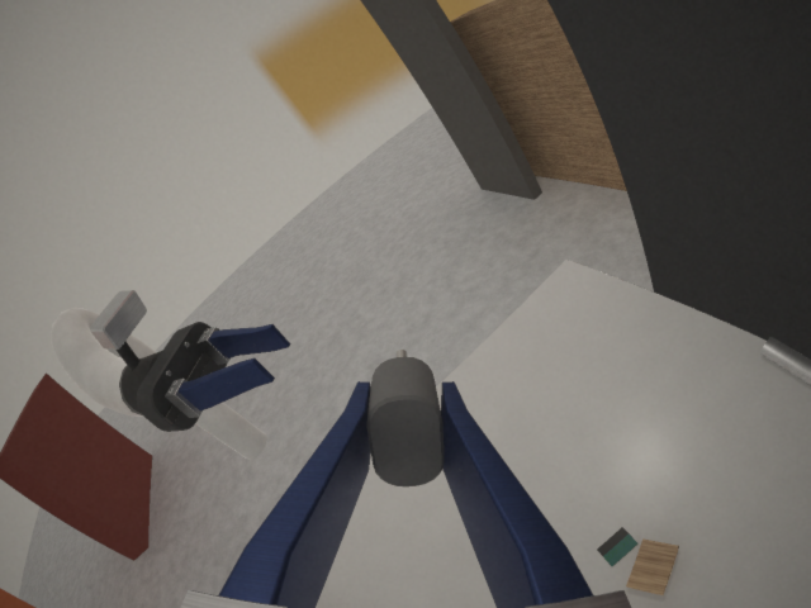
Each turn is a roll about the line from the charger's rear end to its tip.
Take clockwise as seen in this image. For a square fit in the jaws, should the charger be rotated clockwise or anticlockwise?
clockwise
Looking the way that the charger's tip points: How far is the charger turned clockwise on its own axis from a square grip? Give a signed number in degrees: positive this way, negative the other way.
-5
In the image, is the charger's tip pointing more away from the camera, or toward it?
away
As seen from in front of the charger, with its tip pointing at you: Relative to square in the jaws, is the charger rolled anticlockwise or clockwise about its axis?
clockwise
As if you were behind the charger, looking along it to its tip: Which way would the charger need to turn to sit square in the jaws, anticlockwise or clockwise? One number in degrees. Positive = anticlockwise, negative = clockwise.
-5
